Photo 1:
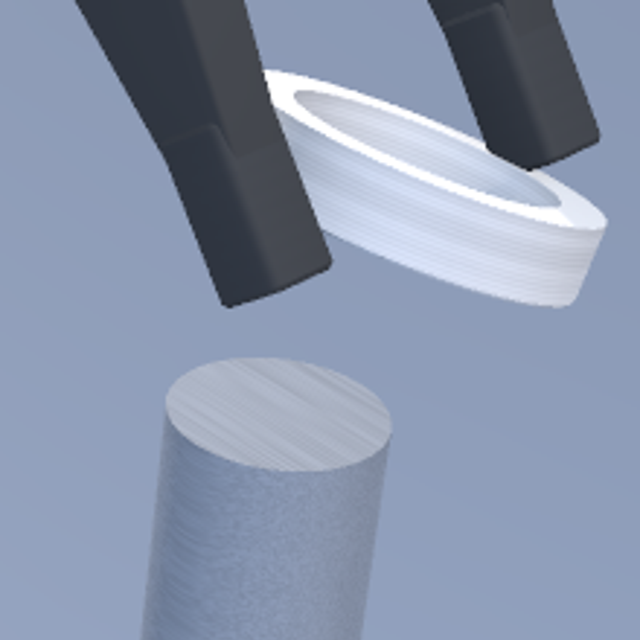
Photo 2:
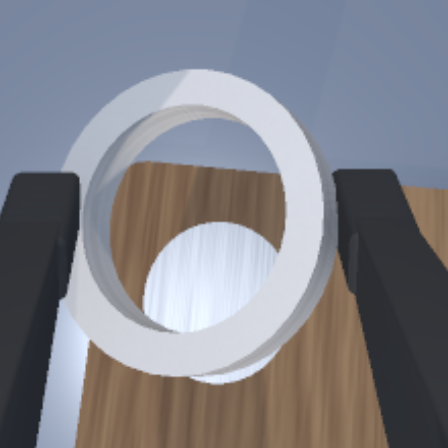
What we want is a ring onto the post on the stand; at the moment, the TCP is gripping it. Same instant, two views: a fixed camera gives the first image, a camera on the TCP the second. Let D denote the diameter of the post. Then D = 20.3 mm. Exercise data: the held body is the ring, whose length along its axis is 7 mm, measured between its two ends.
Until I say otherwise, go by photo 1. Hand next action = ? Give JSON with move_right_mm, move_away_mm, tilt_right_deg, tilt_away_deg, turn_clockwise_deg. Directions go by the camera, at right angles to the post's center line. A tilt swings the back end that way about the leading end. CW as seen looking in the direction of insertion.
{"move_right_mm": -7.9, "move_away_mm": 2.9, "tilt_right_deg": -14, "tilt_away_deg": -16, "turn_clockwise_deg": 0}
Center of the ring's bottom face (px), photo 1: [395, 228]
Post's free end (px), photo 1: [279, 413]
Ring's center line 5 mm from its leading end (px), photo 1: [417, 174]
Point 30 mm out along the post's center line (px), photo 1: [317, 106]
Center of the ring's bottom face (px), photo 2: [203, 221]
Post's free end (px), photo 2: [218, 300]
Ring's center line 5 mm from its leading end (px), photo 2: [188, 216]
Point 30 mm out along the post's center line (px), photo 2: [226, 292]
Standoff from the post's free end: 21.1 mm
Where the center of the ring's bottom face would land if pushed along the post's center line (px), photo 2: [201, 237]
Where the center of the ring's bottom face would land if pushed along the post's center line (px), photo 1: [365, 441]
